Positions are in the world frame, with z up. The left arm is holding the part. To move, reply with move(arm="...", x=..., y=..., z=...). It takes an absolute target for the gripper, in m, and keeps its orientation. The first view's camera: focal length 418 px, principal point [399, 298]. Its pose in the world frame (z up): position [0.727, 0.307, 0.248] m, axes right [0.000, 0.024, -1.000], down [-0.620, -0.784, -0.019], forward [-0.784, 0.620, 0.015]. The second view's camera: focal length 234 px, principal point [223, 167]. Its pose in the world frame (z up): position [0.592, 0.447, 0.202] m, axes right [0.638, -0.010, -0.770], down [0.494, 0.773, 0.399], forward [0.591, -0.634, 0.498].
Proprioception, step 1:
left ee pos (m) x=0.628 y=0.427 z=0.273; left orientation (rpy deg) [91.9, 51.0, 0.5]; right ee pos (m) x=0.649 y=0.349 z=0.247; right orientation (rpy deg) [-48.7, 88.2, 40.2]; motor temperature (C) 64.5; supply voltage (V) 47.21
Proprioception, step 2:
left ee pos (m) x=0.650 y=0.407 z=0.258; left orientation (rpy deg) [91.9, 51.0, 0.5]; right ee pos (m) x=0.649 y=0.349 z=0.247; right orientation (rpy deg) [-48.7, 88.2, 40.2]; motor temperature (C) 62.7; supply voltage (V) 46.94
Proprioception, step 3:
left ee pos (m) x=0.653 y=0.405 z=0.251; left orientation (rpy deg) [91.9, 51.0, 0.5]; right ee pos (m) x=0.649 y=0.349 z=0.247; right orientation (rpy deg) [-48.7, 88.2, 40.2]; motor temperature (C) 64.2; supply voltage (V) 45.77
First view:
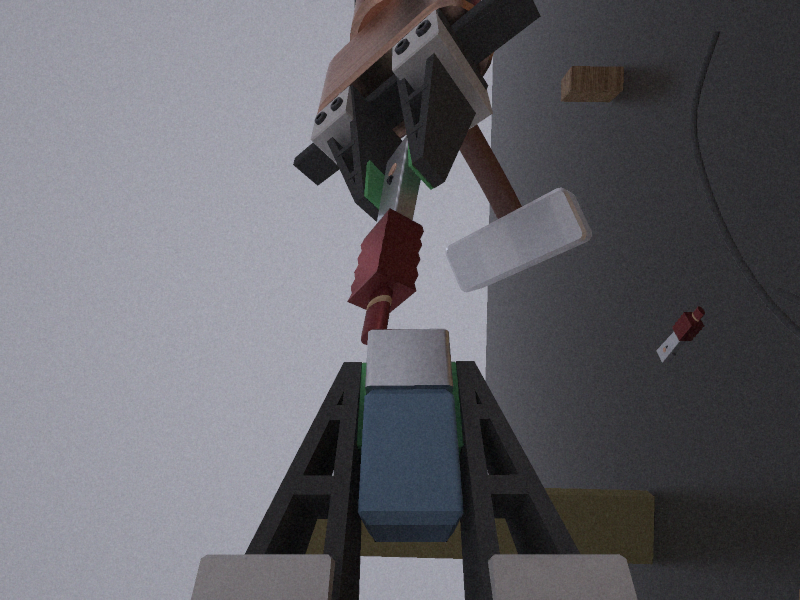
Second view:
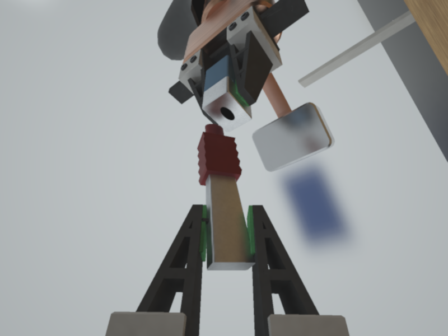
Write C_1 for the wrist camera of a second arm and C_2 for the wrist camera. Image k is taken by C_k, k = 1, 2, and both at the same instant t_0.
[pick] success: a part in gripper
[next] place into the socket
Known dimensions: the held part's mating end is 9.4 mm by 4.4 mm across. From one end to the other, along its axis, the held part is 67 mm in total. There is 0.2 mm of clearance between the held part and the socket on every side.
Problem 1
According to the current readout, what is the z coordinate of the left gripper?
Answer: 0.251 m
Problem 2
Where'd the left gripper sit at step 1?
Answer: x=0.628 y=0.427 z=0.273
